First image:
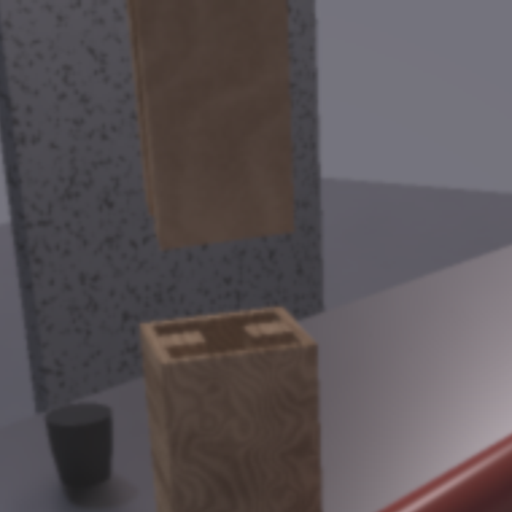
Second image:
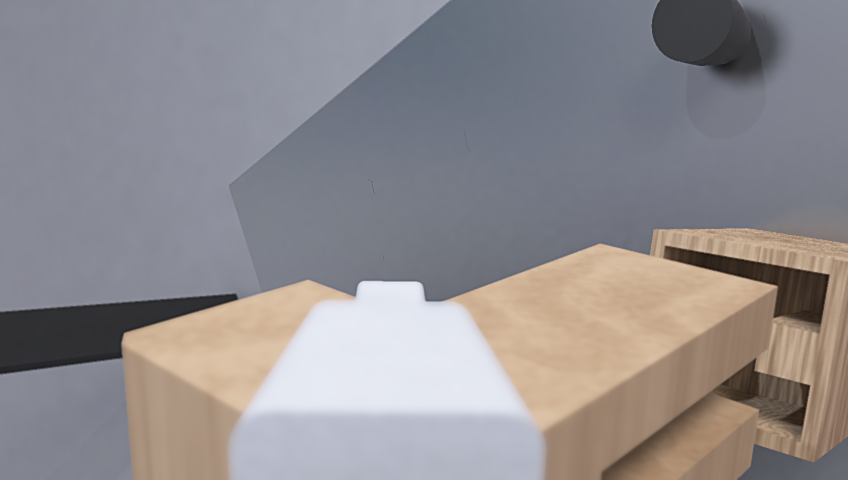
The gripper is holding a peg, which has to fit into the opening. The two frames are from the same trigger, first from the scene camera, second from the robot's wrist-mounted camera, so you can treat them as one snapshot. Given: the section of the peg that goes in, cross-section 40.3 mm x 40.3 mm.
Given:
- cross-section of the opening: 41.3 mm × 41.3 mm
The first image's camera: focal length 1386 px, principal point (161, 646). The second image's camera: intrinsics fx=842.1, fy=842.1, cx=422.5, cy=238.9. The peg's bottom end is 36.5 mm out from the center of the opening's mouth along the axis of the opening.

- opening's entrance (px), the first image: (224, 333)
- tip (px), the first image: (217, 216)
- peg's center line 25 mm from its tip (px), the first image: (212, 134)
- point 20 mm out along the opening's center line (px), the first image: (220, 270)
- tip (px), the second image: (672, 350)
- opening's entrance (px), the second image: (729, 339)
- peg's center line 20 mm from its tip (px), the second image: (626, 378)
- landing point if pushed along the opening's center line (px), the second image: (731, 334)
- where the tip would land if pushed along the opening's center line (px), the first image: (224, 332)
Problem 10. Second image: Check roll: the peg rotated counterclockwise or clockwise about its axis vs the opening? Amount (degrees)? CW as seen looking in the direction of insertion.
2° clockwise
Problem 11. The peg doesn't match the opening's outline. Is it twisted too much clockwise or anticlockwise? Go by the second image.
clockwise
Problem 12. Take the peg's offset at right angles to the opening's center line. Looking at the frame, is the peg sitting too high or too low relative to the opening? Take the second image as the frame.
Too high
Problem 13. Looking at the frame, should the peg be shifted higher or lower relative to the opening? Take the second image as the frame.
Lower
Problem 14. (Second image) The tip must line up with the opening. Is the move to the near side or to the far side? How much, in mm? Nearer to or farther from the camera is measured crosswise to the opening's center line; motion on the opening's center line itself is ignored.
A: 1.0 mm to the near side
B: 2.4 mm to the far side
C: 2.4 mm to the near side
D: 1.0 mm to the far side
D
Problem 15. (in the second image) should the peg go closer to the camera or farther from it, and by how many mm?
farther from the camera, 1.0 mm
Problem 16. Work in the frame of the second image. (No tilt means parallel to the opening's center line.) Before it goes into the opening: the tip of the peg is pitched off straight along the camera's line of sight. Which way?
Toward the lens
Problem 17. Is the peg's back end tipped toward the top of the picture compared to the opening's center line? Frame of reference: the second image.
no
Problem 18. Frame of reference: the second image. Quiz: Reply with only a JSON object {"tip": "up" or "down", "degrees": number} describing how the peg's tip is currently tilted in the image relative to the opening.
{"tip": "up", "degrees": 8}
